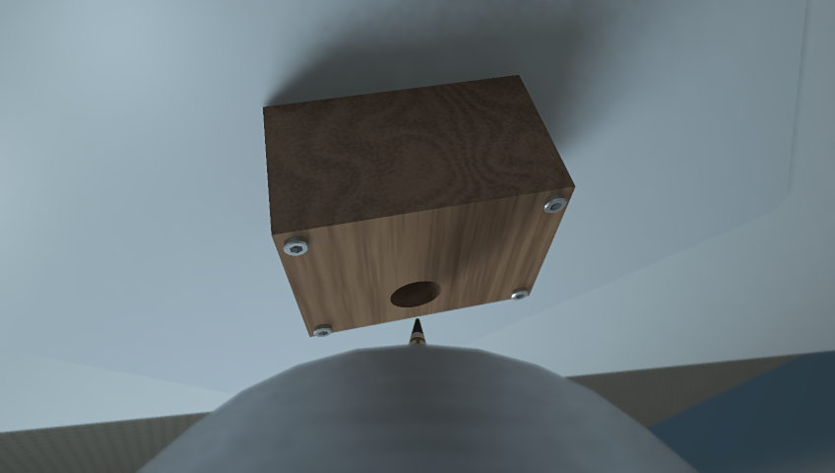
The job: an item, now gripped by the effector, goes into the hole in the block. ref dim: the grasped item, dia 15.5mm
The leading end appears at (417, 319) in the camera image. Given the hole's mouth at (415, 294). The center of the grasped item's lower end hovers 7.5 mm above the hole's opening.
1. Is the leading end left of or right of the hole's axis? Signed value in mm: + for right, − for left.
-1.5

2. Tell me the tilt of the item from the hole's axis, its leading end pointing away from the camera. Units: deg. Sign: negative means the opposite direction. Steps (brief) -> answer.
If it were straight, the item would be seen about 66° from end-on
It's seen about 48° from end-on
Its tail end leans 66 - 48 = 18° towards the camera, so its leading end points away from the camera
Final answer: 18

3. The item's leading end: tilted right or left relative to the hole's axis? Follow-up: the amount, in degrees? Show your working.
Leading end at (417, 319)
10 mm back along its center line: (417, 342)
If it were straight, that would be at (423, 346)
The difference has a component of 5.0 px left
At about 2.93 px/mm, that's 5.0 / 2.93 = 1.7 mm
Its tail end leans asin(1.7 / 10) = 10° that way, so its leading end points right
Final answer: Right, 10°

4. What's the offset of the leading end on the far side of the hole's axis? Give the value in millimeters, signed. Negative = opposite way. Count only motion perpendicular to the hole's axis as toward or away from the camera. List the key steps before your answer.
Leading end at (417, 319), hole at (415, 294)
Gap along the axis ≈ 7.5 mm
Pushed straight in, it lands at (413, 301)
Its miss has a component of 5.5 px away from the camera
Scale that way ≈ 1.27 px/mm
Offset = 5.5 / 1.27 = 4.3 mm
Final answer: 4.3

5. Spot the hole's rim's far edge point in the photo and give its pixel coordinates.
(418, 306)

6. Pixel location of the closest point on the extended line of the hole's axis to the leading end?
(420, 313)
